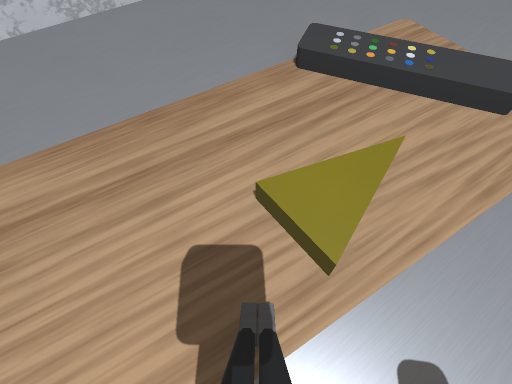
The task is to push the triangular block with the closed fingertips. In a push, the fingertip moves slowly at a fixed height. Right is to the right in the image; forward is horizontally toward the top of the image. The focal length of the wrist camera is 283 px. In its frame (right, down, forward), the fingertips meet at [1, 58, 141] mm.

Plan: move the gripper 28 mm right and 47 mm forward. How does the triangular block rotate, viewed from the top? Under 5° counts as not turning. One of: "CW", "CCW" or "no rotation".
no rotation

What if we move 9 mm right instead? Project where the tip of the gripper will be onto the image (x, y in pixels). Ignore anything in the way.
[276, 309]

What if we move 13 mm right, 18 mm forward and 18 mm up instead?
[285, 261]
